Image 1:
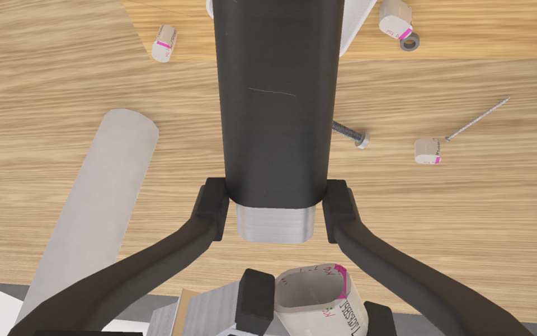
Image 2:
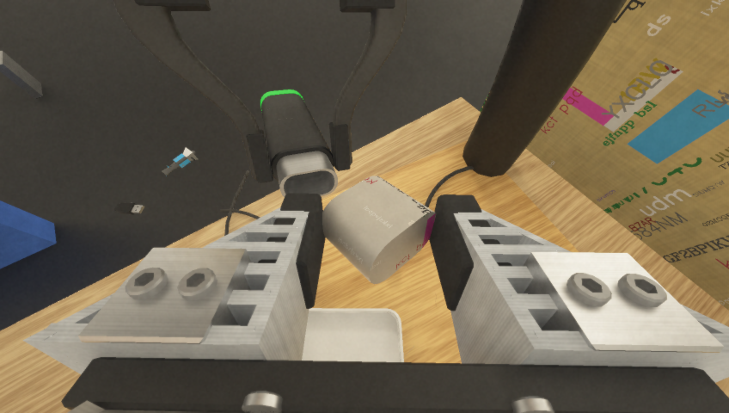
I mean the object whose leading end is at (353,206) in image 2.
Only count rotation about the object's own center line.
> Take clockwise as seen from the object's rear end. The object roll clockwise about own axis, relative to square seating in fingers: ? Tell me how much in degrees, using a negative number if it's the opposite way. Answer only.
-4

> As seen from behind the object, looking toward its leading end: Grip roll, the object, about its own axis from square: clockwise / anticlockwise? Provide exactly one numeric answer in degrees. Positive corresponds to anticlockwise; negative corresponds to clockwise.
4

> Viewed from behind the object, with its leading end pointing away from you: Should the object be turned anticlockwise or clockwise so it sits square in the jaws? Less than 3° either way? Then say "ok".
clockwise
